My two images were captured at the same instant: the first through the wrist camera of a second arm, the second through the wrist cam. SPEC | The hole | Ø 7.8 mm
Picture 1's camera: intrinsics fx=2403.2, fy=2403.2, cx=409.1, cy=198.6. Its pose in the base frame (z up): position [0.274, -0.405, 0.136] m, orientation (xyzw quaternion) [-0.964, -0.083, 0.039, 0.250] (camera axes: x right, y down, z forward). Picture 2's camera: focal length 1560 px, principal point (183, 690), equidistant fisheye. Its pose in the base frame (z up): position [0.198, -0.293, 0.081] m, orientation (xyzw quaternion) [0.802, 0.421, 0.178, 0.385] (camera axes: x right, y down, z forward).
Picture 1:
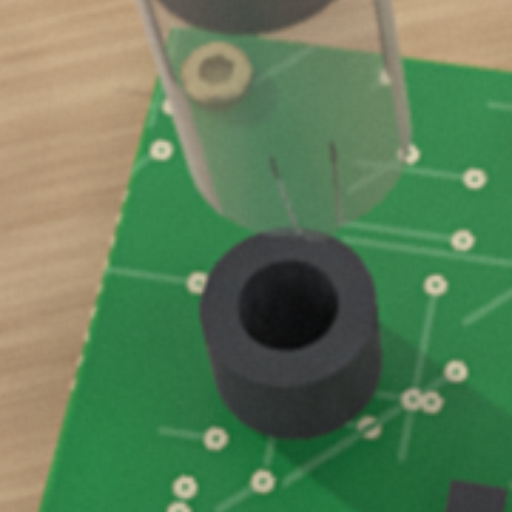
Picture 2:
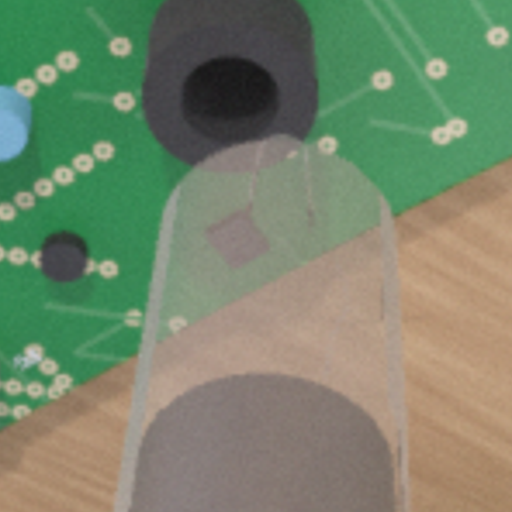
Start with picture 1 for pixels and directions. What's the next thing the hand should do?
Tilt the grasped workpiece's back end 3° right, pivoting on its tip. Shift the grasped workpiece 0.003 m left and 0.002 m toward the camera. Then guide it straight in.
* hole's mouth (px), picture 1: (288, 305)
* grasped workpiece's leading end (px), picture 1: (317, 218)
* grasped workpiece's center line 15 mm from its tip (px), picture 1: (293, 114)
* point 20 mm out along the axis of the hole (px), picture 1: (265, 175)
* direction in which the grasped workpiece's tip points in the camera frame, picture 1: [0.08, 0.48, 0.87]
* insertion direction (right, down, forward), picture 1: [0.03, 0.49, 0.87]
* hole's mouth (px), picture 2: (229, 100)
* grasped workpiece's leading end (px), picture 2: (282, 156)
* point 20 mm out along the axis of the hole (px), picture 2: (225, 239)
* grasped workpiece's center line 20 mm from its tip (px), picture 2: (274, 309)
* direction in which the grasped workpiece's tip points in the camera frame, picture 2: [0.08, -0.75, 0.66]
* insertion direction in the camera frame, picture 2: [0.04, -0.77, 0.64]
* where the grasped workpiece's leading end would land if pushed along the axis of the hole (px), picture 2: (280, 101)
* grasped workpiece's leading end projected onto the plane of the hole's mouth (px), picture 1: (325, 272)
